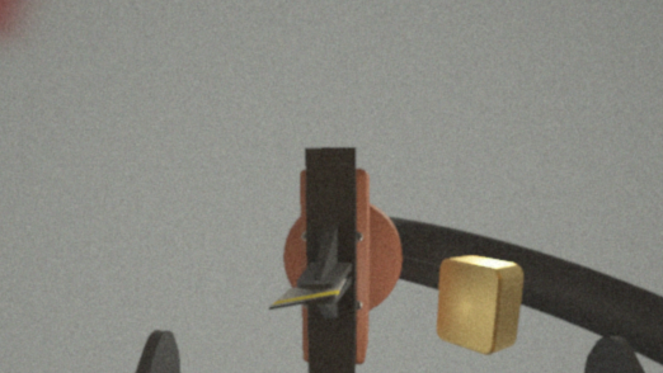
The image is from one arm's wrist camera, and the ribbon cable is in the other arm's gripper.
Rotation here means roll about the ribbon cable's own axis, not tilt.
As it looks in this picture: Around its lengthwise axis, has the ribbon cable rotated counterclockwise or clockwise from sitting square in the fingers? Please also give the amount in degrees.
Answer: counterclockwise, 12 deg
